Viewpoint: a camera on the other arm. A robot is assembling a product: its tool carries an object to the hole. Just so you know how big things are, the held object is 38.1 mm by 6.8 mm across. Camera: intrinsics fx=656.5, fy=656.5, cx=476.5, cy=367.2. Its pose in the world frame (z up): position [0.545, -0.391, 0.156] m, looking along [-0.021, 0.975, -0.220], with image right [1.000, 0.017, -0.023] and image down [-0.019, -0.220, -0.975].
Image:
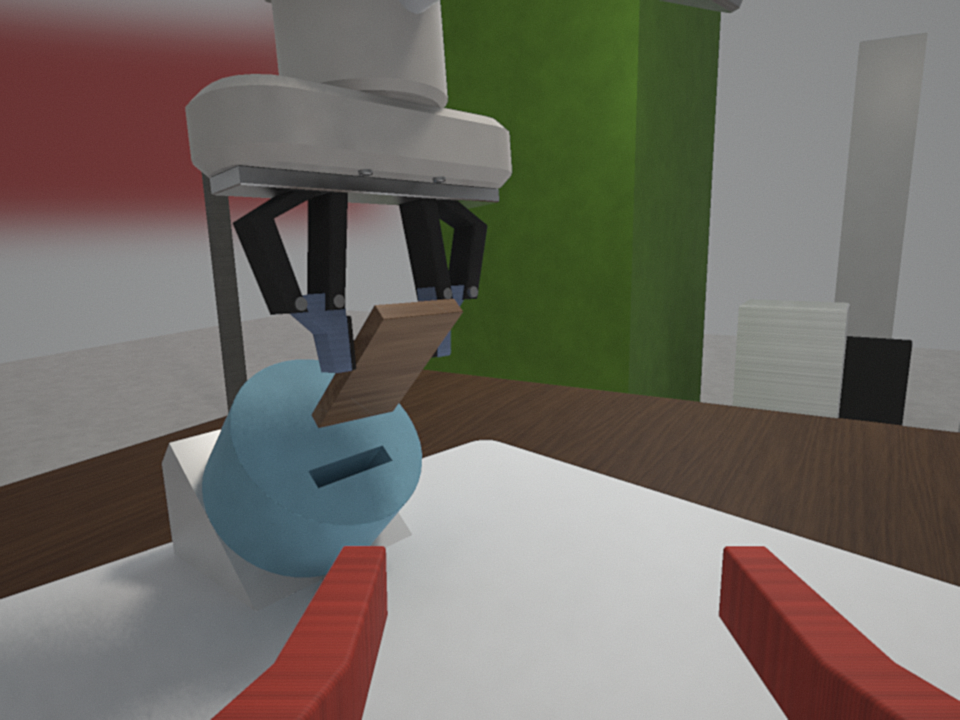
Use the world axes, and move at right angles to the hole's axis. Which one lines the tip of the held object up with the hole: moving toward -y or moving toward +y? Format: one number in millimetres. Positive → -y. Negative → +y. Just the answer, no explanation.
8.4
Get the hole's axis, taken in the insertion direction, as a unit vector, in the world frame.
[-0.51, 0.44, -0.73]
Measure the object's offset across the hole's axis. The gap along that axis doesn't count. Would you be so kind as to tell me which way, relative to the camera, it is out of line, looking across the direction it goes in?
Away from the camera
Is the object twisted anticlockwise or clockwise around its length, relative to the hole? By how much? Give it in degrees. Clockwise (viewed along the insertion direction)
clockwise, 4°
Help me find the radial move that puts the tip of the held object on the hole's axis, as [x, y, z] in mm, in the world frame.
[7.2, -8.4, -10.1]
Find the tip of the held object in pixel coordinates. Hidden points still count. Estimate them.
x=353, y=413
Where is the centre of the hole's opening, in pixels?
x=352, y=465
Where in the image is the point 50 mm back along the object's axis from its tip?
x=403, y=336
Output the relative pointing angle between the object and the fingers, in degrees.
49°
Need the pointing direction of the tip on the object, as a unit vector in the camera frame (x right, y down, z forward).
[-0.49, 0.63, 0.60]
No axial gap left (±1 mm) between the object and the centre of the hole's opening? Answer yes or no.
no
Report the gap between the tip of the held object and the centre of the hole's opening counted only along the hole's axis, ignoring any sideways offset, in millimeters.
18.0 mm
